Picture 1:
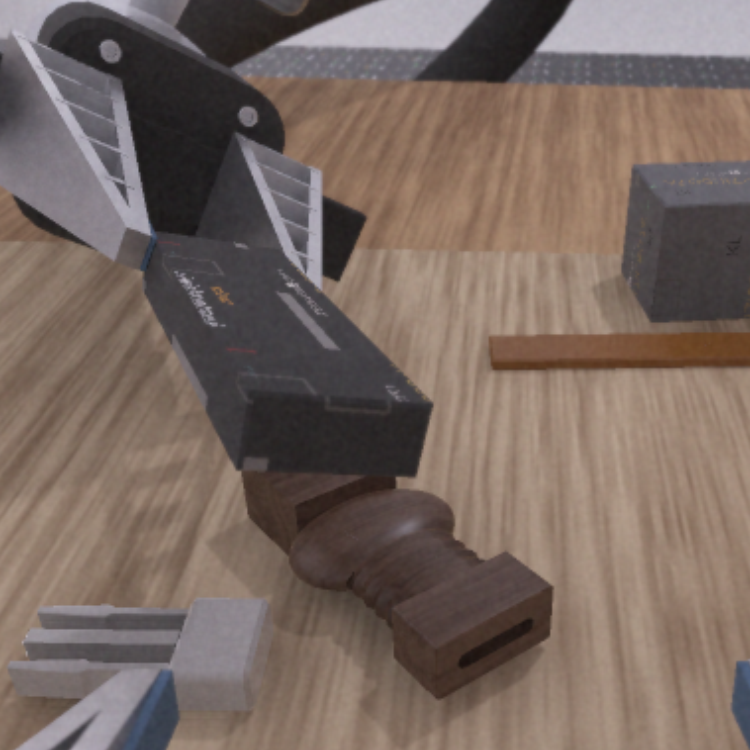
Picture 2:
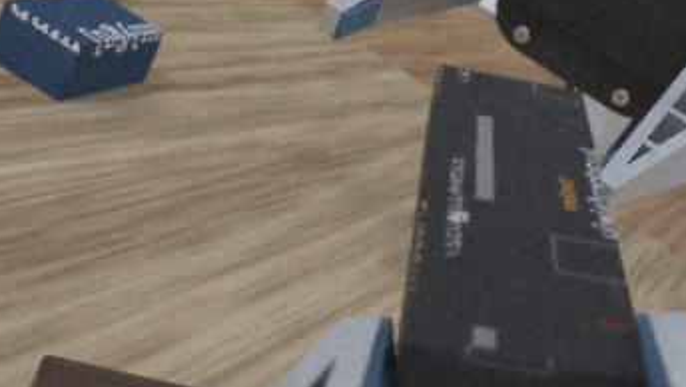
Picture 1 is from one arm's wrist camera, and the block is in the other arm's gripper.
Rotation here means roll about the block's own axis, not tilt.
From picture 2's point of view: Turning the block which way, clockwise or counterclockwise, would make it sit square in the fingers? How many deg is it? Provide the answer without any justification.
counterclockwise, 13°

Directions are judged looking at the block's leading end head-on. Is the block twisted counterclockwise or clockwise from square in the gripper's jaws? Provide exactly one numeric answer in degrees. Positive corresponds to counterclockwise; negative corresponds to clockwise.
13

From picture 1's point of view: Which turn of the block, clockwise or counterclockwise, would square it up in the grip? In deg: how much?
clockwise, 13°

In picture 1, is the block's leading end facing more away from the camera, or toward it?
toward
